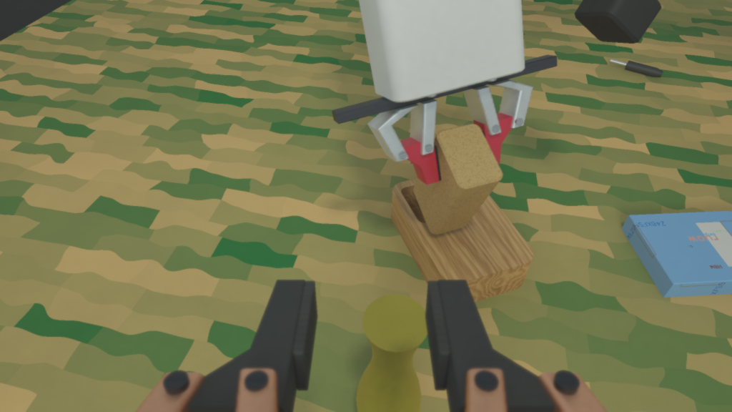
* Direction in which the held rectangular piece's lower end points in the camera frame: [-0.12, 0.42, 0.90]
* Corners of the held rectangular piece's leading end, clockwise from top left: [413, 187], [446, 179], [466, 225], [432, 234]

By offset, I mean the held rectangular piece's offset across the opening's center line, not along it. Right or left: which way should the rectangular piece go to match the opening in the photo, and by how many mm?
Left, 9 mm

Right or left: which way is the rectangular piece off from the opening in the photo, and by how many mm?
Right, 9 mm
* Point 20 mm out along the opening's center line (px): [430, 180]

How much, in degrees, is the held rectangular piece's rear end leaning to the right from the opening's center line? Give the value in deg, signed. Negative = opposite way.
10

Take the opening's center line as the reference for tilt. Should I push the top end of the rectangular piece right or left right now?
Left
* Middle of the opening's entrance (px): [427, 201]
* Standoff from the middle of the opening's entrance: 12 mm
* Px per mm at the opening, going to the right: 1.4
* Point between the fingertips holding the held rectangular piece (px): [458, 170]
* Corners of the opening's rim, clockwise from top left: [398, 188], [433, 180], [457, 215], [420, 224]

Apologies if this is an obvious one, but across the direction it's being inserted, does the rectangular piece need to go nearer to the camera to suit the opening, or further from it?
further

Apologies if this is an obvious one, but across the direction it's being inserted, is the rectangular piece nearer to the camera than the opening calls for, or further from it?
nearer
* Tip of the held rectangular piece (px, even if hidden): [439, 206]

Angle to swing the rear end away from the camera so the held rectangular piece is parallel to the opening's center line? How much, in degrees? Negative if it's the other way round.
19
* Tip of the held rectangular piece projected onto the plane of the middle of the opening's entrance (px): [437, 219]
